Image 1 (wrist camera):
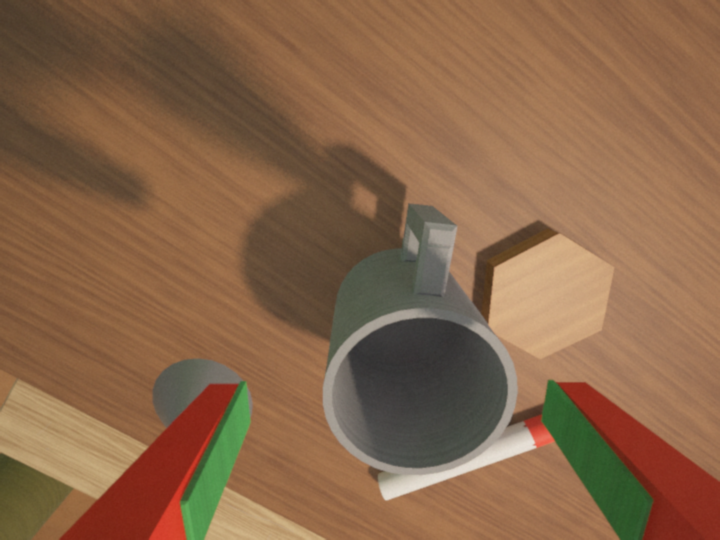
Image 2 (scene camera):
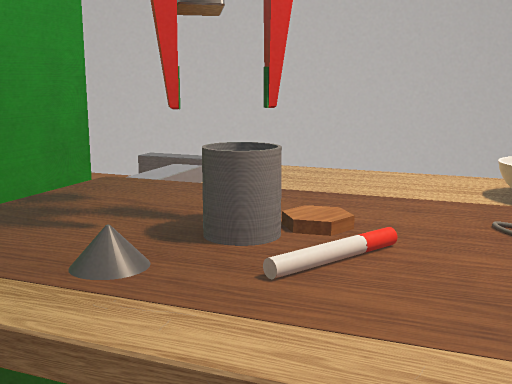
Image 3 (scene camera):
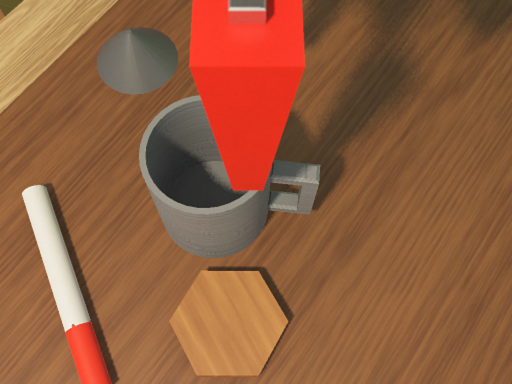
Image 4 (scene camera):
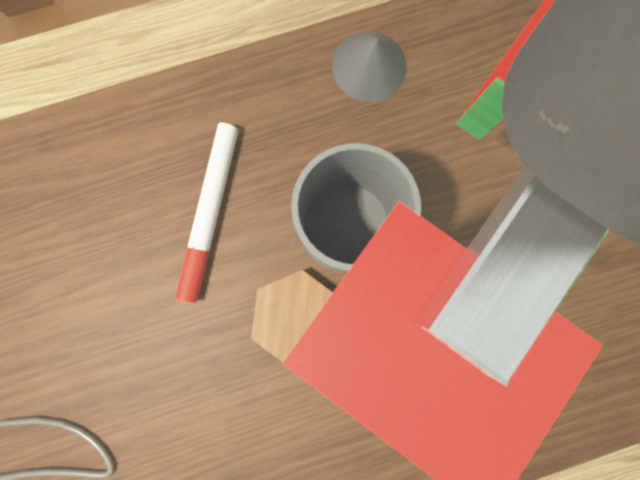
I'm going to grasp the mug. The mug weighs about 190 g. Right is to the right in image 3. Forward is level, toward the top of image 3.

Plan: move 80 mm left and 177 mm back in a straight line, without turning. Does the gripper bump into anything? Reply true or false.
false
